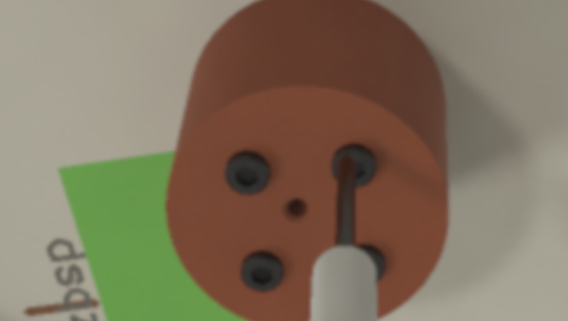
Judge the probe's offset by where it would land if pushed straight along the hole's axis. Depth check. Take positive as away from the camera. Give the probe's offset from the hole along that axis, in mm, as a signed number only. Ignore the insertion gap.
-11.2
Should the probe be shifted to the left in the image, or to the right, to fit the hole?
It should be shifted to the left.
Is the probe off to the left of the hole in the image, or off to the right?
It's off to the right.
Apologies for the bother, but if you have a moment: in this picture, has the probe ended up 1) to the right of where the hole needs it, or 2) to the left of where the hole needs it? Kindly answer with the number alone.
1
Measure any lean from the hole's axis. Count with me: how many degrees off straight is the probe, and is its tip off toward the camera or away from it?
7 degrees, away from the camera.
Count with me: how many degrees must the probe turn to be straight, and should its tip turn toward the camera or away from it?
7 degrees, toward the camera.
